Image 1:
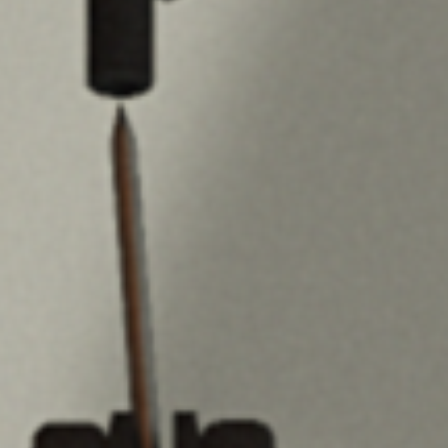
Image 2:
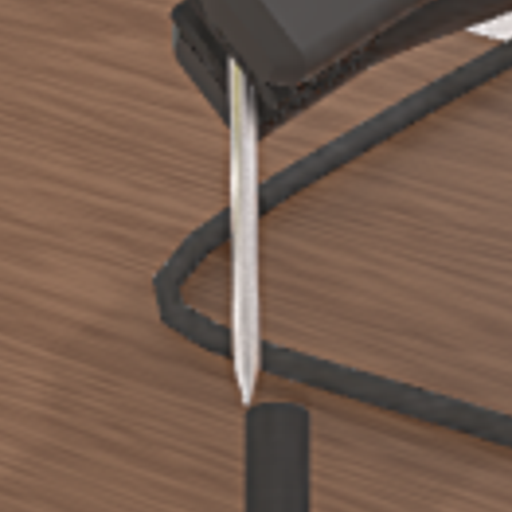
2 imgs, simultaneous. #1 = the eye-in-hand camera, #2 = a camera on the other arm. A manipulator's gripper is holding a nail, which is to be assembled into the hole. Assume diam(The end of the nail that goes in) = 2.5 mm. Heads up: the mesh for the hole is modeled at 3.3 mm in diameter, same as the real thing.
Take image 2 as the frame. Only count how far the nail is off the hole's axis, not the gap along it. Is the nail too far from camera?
No
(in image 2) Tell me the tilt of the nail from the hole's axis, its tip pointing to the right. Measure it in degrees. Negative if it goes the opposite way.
1
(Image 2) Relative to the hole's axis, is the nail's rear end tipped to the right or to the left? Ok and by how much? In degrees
left, 1°
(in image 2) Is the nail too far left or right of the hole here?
left
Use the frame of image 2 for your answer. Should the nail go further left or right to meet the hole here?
right
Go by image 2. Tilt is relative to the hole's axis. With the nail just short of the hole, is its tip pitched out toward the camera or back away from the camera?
Back away from the camera
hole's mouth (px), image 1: (119, 88)
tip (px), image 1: (120, 102)
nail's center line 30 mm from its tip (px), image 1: (145, 431)
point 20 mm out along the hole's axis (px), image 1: (119, 305)
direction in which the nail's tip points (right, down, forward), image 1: [-0.08, -0.96, 0.27]
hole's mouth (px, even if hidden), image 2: (277, 408)
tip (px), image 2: (247, 405)
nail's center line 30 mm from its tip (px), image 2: (242, 105)
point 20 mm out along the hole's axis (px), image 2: (277, 212)
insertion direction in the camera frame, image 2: [0.00, 0.96, -0.28]
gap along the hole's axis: 0.2 mm
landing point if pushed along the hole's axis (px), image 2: (247, 406)
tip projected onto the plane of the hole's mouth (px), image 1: (120, 100)
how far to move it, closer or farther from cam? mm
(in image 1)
closer, 2.9 mm
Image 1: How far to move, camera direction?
2.9 mm toward the camera.
